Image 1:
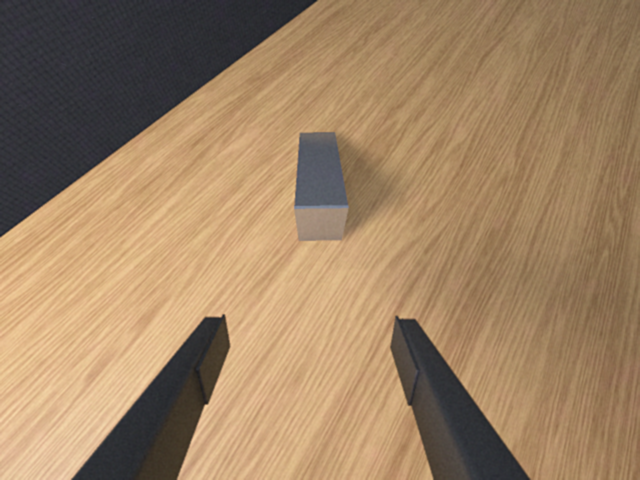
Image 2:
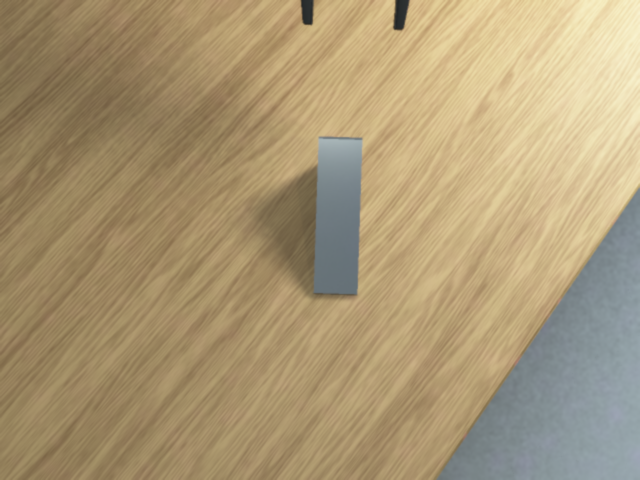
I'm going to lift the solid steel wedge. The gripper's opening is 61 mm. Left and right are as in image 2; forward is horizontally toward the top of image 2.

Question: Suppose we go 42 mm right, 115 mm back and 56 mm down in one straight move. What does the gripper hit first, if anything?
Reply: The solid steel wedge
